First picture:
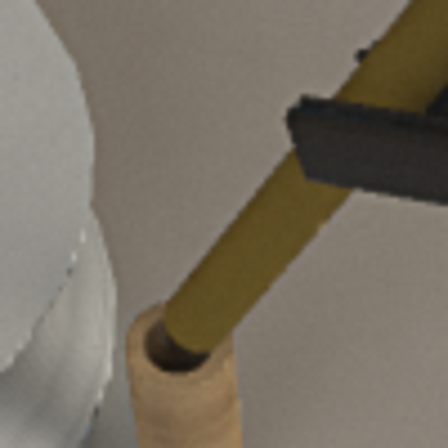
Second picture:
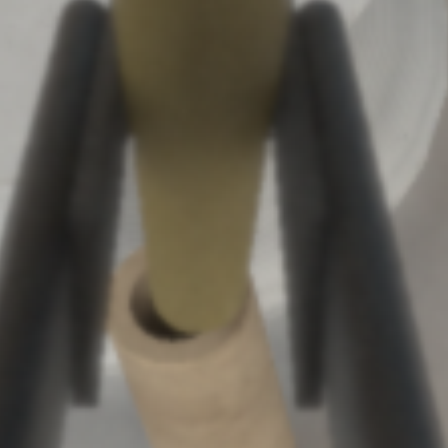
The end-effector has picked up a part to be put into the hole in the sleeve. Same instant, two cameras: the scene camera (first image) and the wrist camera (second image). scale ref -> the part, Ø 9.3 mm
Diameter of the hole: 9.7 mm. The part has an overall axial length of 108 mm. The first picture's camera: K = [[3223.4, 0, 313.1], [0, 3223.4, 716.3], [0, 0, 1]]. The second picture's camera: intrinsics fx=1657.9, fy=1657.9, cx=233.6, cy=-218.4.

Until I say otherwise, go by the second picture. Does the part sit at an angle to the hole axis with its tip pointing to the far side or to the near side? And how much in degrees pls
24° to the far side

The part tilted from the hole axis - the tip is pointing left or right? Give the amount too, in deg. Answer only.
3° left

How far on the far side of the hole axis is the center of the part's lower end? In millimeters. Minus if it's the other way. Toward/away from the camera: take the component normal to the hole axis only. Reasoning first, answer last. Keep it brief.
The second picture: tip at [198, 282], hole at [178, 296]
The first picture: tip at [196, 320], hole at [178, 344]
Let g be the gap along the axis, d the offset away from the second picture's camera, and s the offset to the right in the second picture
s ≈ 2.3 mm
In the second picture it looks 0.6 mm out along the axis: 0.55 g + 0.84 d - 0.01 s = 0.6
In the first picture it looks 2.8 mm across the axis (right is positive): -0.85 d + 0.53 s = 2.8
Solving: g = 4.0 mm, d = -1.9 mm
So: -1.9
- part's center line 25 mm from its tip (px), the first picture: [259, 244]
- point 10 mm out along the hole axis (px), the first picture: [173, 304]
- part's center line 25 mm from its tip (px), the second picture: [199, 225]
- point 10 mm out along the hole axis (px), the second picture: [159, 239]
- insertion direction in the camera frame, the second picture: [0.15, 0.75, 0.65]
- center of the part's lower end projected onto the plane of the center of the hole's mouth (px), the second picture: [205, 305]
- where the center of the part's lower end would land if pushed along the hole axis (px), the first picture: [197, 335]
